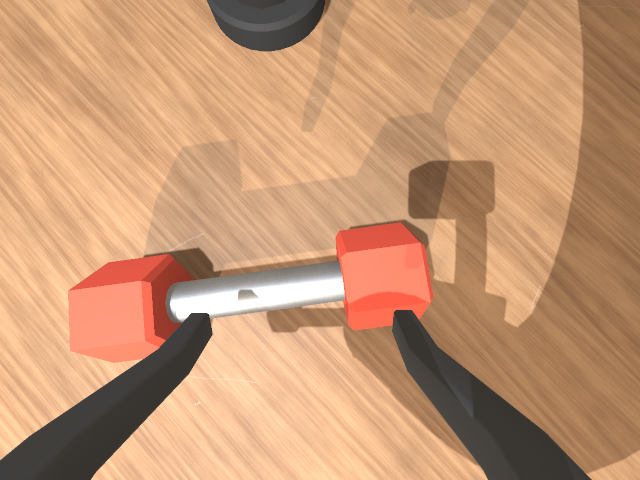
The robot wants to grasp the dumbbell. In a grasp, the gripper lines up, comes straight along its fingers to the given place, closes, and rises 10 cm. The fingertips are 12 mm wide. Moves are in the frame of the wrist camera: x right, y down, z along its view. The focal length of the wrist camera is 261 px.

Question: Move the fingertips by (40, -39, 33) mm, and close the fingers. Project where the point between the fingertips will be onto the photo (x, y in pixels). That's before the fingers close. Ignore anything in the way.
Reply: (377, 235)

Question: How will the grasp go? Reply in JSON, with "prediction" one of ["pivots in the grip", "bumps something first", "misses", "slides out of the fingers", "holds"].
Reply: {"prediction": "slides out of the fingers"}

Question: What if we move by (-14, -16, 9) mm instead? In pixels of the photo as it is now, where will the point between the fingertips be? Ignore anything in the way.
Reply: (272, 283)

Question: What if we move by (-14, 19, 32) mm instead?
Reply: (280, 338)

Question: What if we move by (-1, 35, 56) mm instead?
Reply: (305, 350)
